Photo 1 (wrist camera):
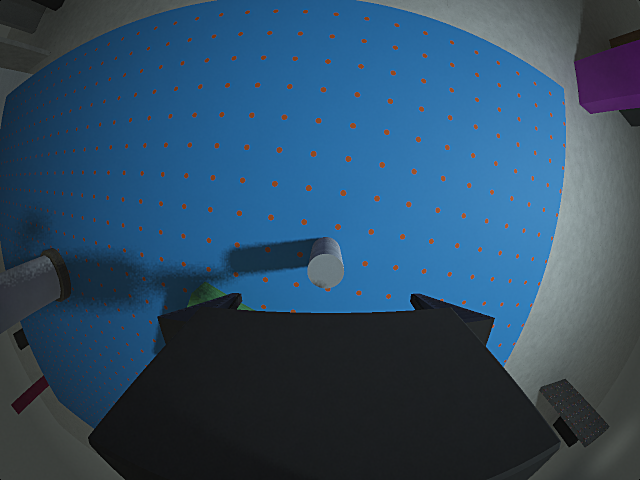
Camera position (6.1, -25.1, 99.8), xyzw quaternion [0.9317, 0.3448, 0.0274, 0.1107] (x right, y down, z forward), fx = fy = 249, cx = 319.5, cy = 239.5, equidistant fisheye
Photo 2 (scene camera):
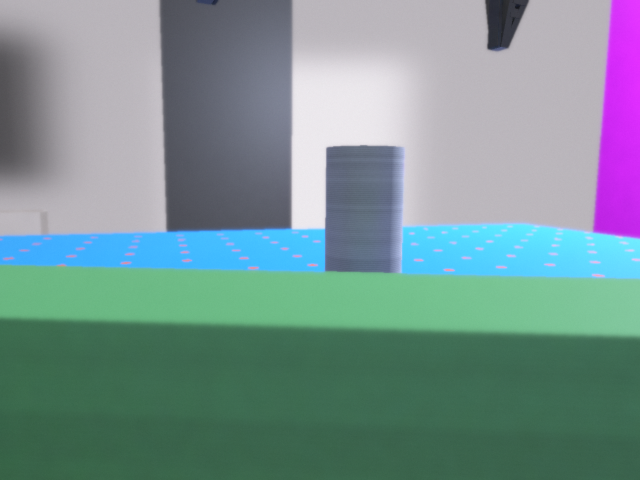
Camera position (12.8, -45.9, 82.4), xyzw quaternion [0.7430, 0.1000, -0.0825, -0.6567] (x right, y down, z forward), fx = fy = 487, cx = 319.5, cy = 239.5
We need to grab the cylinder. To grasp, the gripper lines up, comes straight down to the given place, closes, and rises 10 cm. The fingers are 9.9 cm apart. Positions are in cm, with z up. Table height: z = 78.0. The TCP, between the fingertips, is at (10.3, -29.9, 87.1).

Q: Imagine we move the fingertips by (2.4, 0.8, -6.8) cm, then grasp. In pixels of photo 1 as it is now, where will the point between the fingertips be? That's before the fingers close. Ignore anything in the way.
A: (353, 273)

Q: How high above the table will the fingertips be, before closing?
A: 2.3 cm

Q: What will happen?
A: A finger catches its edge, and pushes it aside.

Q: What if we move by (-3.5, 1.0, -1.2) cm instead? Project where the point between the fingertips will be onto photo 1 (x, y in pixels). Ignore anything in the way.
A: (291, 241)

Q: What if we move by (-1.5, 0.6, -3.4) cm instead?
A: (316, 257)

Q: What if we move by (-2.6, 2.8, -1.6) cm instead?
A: (323, 228)

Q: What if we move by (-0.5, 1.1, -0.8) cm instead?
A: (331, 275)

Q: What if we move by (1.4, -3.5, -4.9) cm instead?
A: (310, 311)

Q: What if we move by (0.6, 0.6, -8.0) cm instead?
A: (336, 258)

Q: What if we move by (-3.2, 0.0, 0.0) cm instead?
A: (282, 265)

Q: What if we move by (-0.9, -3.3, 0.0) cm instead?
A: (279, 326)
